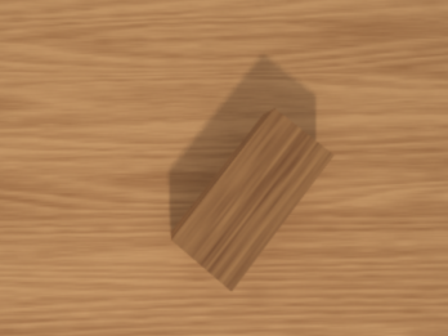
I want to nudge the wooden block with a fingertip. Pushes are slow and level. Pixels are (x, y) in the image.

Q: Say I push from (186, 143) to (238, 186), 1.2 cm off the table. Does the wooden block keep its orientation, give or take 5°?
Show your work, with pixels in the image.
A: In the image, it goes mostly right.
The center of mass is at (248, 195).
The push's line passes through the center of mass.
Pushing right, through the center of mass, slides it with almost no turn.
Answer: Yes
